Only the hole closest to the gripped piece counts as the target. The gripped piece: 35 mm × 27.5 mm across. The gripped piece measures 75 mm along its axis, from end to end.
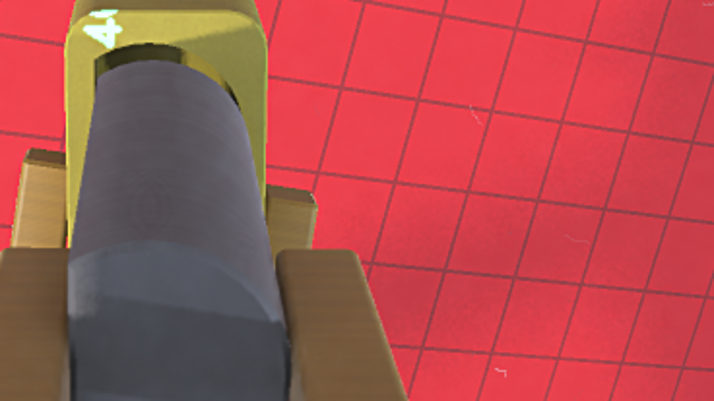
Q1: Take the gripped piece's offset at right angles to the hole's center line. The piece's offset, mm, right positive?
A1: 0.9 mm
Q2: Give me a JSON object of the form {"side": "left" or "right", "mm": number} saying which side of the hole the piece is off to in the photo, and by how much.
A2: {"side": "right", "mm": 0.9}
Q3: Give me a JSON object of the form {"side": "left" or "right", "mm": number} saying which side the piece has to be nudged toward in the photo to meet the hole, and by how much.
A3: {"side": "left", "mm": 0.9}
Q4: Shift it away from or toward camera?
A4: Toward
